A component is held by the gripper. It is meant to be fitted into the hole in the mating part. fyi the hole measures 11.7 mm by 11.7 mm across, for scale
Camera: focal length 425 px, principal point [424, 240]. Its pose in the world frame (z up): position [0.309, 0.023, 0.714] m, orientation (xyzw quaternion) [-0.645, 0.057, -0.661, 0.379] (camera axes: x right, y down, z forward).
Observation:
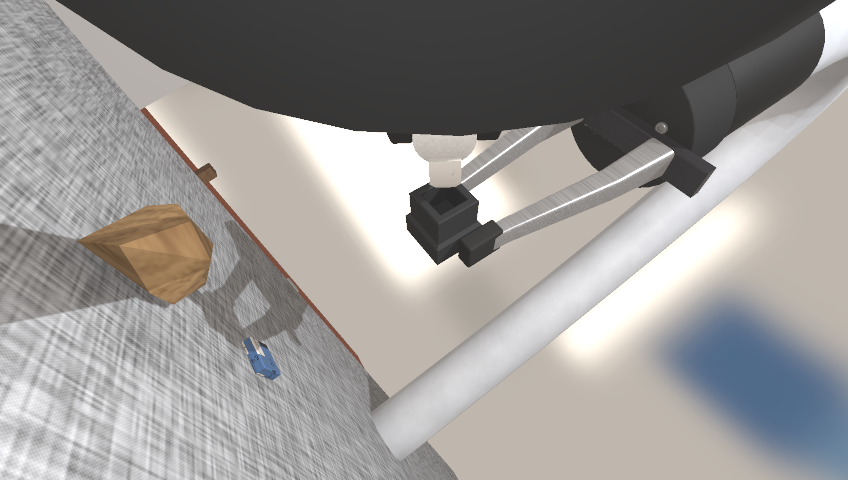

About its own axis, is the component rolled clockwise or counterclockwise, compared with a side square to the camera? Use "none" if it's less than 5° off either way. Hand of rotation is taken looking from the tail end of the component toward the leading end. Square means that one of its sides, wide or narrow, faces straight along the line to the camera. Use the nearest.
none

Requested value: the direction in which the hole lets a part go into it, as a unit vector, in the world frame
[0.98, -0.08, -0.17]

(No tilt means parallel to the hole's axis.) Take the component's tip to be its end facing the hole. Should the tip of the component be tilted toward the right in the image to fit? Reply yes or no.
no

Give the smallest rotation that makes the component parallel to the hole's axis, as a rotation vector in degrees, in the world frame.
[0, 2, 0]

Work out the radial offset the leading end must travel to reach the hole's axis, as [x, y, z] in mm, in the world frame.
[-0.4, -1.4, -1.4]

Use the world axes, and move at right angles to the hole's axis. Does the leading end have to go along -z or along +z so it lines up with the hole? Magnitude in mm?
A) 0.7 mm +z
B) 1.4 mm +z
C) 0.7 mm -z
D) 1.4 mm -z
D

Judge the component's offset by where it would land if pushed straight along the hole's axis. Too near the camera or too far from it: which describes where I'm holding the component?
Too far from it.

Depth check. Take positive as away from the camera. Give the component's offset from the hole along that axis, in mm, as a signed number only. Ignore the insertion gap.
+2.0

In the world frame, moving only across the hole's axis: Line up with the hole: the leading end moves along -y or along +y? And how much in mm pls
-y, 1.4 mm

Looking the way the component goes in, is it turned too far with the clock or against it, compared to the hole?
With it
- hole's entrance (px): [443, 196]
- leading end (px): [445, 180]
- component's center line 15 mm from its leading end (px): [444, 147]
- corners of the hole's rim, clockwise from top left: [420, 193], [447, 179], [467, 199], [440, 214]
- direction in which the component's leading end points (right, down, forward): [0.05, 0.56, 0.82]
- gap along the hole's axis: 6.0 mm
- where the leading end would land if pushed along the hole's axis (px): [444, 192]
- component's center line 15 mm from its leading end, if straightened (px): [445, 147]
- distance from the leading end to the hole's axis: 2.0 mm
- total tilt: 2°
